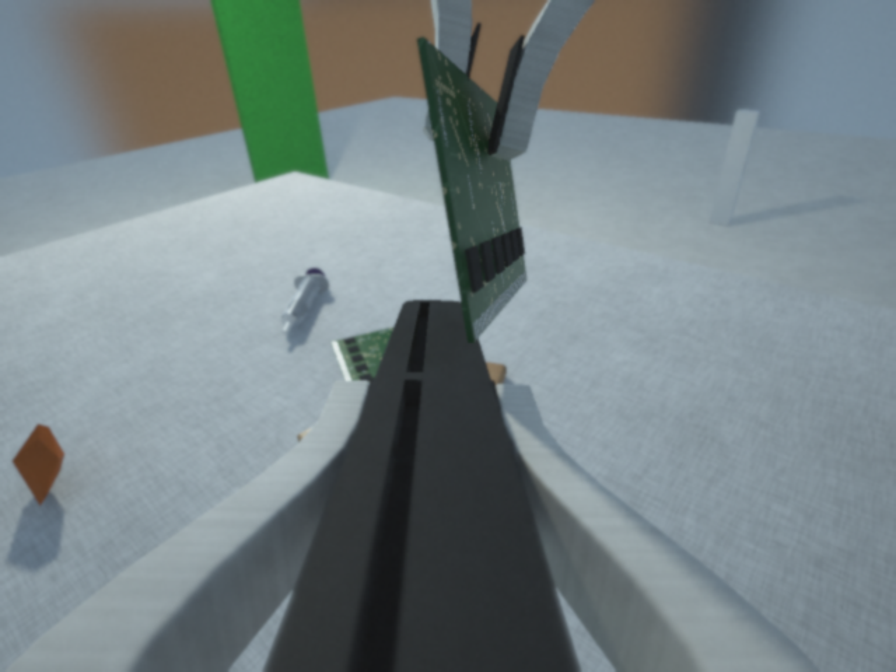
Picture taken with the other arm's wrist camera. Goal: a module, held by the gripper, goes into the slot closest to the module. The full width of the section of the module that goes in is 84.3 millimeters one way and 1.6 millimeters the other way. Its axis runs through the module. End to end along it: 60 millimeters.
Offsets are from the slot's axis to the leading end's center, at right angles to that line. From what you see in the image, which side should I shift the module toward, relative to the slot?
The left
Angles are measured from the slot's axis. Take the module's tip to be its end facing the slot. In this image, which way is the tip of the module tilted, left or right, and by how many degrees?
Right, 12 degrees
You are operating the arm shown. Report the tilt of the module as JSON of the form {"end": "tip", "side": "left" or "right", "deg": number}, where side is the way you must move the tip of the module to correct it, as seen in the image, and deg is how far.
{"end": "tip", "side": "left", "deg": 12}
